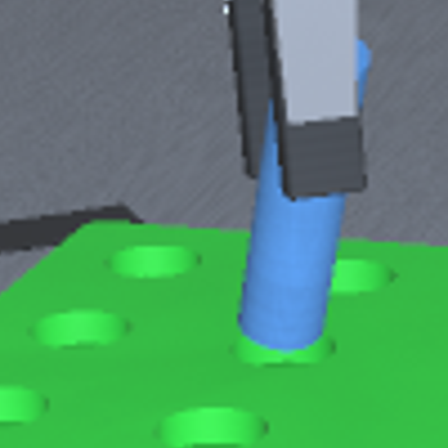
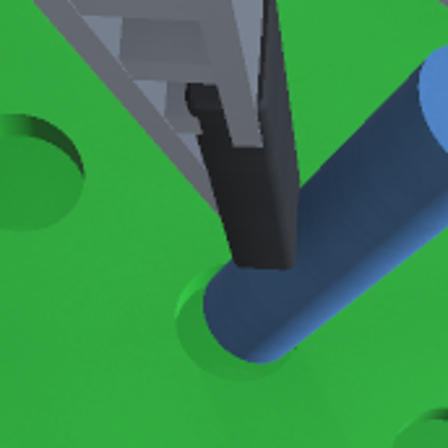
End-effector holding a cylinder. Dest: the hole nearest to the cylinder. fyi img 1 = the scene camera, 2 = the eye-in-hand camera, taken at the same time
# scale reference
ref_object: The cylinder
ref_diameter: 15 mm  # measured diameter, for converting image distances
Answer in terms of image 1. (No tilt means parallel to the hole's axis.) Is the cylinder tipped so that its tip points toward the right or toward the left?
Its tip points toward the left.
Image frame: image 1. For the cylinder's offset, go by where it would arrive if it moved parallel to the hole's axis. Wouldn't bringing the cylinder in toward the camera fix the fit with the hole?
No
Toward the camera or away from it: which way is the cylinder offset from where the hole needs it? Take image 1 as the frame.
Toward
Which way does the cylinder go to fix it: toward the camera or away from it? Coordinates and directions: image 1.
Away from the camera, 1.6 mm.
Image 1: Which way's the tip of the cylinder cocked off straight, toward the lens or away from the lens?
Away
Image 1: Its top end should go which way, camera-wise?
Away from the camera.
